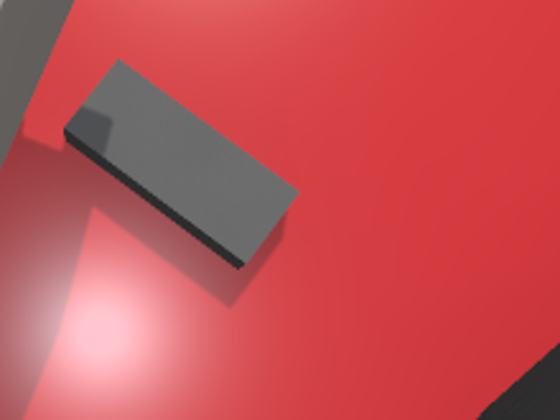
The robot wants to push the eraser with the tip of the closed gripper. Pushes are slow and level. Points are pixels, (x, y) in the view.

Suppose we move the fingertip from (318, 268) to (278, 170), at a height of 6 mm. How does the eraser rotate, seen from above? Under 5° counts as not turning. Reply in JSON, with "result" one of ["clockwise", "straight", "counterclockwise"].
{"result": "counterclockwise"}
